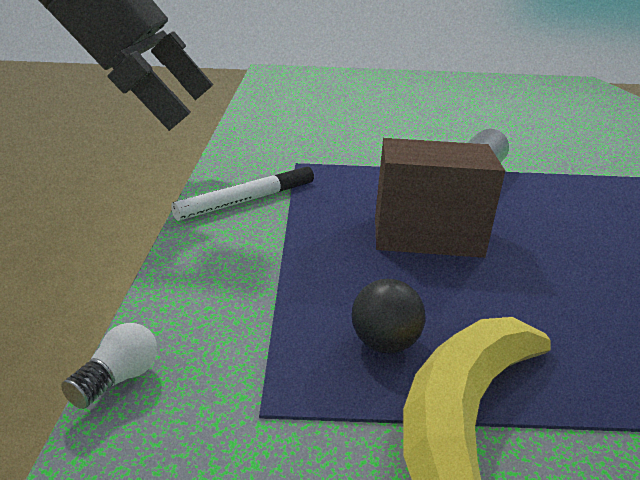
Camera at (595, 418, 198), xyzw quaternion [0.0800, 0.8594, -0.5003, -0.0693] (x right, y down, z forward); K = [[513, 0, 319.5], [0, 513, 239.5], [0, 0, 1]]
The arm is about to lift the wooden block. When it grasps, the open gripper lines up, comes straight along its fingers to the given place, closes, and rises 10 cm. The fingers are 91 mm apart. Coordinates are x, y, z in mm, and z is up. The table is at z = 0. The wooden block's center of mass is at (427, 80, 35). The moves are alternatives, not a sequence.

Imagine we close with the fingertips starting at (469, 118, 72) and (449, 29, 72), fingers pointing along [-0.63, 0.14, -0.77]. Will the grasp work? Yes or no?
Yes

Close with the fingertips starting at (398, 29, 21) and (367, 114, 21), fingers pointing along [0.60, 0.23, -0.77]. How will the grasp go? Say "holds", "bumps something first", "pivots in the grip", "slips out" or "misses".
bumps something first

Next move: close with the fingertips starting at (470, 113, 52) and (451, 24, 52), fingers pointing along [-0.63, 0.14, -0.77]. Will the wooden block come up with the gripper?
Yes.

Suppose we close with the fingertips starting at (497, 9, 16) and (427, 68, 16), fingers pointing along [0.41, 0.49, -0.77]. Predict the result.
A finger hits the wooden block on the way in.

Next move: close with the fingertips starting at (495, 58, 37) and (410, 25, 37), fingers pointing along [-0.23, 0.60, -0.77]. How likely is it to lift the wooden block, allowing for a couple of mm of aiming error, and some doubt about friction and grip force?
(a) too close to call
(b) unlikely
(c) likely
b
